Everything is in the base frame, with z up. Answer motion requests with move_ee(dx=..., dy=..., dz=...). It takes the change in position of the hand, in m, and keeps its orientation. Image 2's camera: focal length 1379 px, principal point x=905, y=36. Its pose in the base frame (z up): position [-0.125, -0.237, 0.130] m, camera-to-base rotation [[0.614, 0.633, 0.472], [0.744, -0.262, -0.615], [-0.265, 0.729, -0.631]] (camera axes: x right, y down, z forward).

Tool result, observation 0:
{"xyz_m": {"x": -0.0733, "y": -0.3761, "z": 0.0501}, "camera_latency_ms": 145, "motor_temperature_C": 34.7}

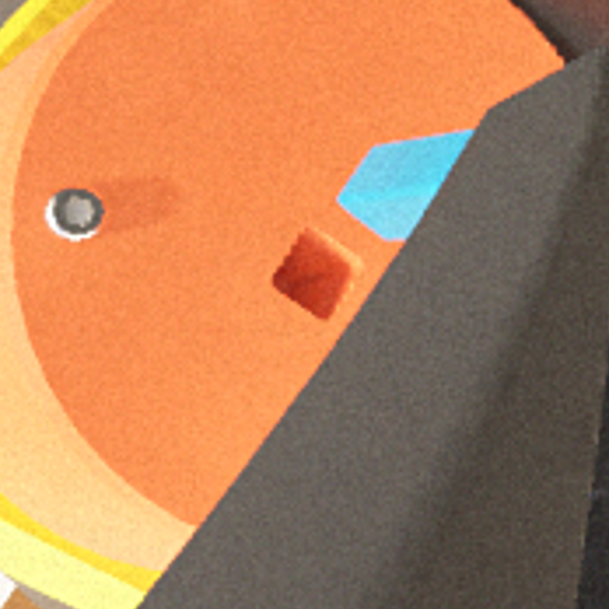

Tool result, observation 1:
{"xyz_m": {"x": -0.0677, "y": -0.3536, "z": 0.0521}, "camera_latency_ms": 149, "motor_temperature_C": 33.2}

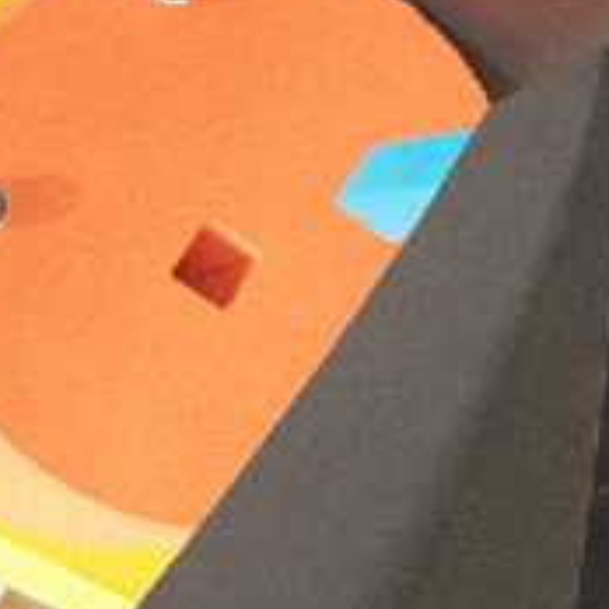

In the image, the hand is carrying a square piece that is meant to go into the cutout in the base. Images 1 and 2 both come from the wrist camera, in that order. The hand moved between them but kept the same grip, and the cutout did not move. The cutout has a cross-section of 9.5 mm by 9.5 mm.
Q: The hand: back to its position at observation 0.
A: move_ee(dx=-0.0056, dy=-0.0225, dz=-0.0020)
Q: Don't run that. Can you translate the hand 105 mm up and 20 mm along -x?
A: move_ee(dx=-0.0200, dy=0.0000, dz=0.1050)
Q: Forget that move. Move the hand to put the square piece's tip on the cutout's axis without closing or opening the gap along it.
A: move_ee(dx=0.0000, dy=0.0000, dz=0.0024)
